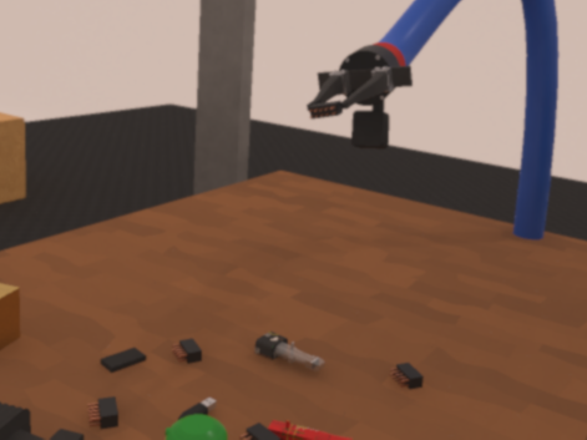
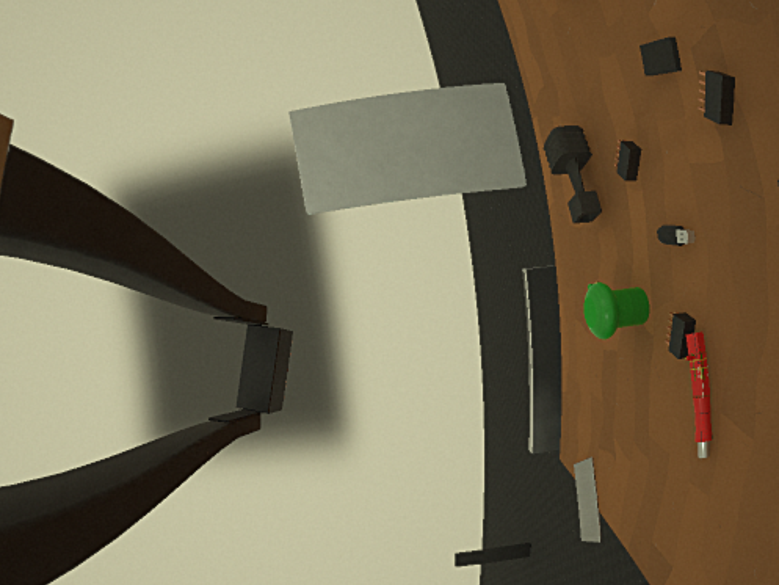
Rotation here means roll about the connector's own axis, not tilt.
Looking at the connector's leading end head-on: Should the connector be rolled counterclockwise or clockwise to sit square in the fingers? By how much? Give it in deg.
5° clockwise

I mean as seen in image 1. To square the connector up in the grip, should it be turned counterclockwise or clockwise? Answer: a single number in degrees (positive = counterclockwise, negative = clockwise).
-5

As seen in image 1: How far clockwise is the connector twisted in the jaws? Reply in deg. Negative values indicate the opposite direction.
-5
